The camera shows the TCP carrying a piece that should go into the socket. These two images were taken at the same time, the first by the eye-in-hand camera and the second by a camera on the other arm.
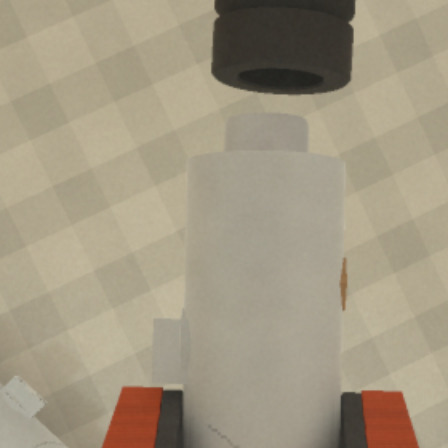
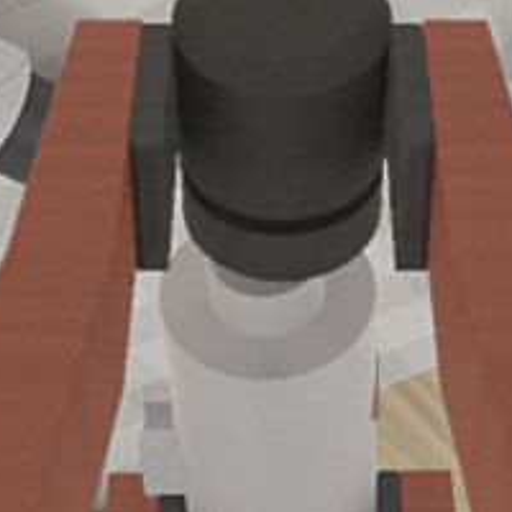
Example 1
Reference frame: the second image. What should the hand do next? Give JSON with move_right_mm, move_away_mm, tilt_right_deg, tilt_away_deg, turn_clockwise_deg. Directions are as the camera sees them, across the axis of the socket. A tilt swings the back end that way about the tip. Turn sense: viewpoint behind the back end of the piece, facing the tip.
{"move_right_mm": 1.5, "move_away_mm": 0.7, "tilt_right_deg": -2, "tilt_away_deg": 0, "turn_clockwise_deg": 0}
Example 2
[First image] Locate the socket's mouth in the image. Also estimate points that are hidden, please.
[280, 79]
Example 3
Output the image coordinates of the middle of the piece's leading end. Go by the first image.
[266, 120]
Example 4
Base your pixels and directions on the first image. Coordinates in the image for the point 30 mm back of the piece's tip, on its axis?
[262, 365]
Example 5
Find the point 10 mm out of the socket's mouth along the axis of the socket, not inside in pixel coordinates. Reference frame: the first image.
[276, 161]
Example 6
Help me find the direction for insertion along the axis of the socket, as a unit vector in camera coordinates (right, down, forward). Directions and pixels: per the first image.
[0.05, -1.00, -0.04]
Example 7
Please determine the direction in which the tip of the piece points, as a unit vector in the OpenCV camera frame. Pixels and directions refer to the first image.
[0.02, -1.00, -0.04]
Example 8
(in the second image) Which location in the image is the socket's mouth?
[282, 206]
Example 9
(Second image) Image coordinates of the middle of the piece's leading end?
[265, 252]
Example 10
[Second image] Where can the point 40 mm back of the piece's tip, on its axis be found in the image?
[281, 501]
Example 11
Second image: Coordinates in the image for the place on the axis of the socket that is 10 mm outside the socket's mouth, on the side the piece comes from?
[282, 280]
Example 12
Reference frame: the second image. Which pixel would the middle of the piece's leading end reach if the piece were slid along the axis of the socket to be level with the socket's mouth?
[264, 213]
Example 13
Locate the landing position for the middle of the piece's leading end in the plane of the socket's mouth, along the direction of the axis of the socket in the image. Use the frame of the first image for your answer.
[268, 77]
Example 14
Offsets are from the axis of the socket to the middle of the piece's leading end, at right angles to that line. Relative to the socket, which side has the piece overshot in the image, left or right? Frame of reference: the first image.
Left
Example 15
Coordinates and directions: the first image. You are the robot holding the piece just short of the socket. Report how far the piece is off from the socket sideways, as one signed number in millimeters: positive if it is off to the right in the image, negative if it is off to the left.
-1.5 mm
